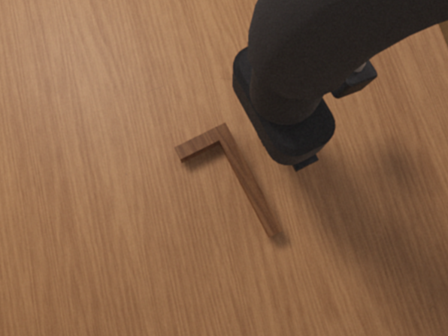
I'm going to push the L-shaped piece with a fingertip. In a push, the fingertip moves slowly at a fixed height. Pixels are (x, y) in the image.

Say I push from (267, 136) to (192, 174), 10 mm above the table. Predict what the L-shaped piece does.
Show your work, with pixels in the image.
In the image, it goes mostly left.
The center of mass is at (233, 170).
The push's line passes above the center of mass.
Pushing left, above the center of mass, turns it counterclockwise.
Answer: It slides, and turns counterclockwise by about 40° (seen from above).
